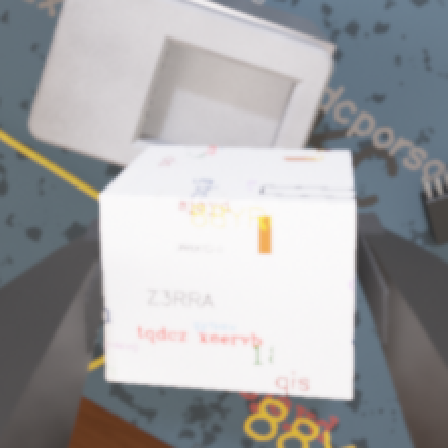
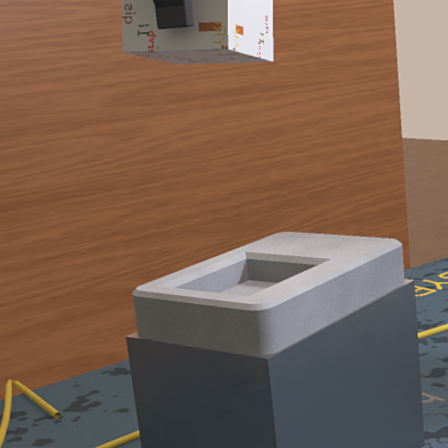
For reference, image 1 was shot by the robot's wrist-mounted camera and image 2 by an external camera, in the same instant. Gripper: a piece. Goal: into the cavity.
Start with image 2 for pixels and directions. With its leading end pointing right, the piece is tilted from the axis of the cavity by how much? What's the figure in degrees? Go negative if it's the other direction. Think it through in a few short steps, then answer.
Leading end at (201, 57)
10 mm back along its center line: (201, 25)
If it were straight, that would be at (197, 25)
The difference has a component of 3.2 px right
At about 3.19 px/mm, that's 3.2 / 3.19 = 1.0 mm
Its rear end leans asin(1.0 / 10) = 6° that way, so its leading end points left
So: -6
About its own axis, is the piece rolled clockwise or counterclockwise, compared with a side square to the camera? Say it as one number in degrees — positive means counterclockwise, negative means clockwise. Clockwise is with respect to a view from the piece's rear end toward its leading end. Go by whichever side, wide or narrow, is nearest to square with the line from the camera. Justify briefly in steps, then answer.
Across its leading end, its midline runs from (152, 58) to (252, 56)
Square to the camera, that would run from (147, 57) to (254, 58)
So it's rolled about 22° clockwise
So: -22
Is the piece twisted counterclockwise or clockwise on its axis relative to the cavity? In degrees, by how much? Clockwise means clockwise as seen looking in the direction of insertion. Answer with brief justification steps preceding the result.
Across its leading end, its midline runs from (152, 58) to (252, 56)
Matched to the cavity, that would run from (162, 60) to (243, 54)
So it's rolled about 19° counterclockwise
So: 19° counterclockwise
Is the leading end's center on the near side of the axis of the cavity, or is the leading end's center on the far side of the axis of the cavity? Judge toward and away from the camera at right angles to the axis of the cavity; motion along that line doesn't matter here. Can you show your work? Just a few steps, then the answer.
Image 2: leading end at (201, 57), cavity at (246, 272)
Image 1: leading end at (248, 224), cavity at (217, 113)
Let g be the gap along the axis, d the offset away from image 2's camera, and s the offset to the right in image 2
s ≈ -7.0 mm
In image 2 it looks 69.0 mm out along the axis: 0.97 g + 0.25 d = 69.0
In image 1 it looks 8.0 mm across the axis (right is positive): -0.91 d - 0.42 s = 8.0
Solving: g = 72.6 mm, d = -5.6 mm
So: near side
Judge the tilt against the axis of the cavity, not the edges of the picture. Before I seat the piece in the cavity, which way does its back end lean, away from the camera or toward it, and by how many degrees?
Away from the camera, by 8 degrees.
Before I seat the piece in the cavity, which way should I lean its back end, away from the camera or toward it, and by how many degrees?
Toward the camera, by 8 degrees.
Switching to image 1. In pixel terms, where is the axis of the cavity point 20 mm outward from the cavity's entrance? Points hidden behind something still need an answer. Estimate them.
(216, 131)
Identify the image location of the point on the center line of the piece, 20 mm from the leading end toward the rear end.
(235, 266)
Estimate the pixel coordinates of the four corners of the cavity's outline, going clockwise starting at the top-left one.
(169, 42), (297, 84), (262, 181), (137, 141)
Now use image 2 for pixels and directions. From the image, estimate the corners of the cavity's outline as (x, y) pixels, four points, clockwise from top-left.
(166, 284), (245, 253), (323, 260), (247, 294)
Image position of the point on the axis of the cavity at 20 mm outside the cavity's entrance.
(240, 214)
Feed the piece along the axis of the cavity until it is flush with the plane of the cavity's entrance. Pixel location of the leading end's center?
(226, 278)
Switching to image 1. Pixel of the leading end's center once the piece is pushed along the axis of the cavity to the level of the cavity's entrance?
(241, 126)
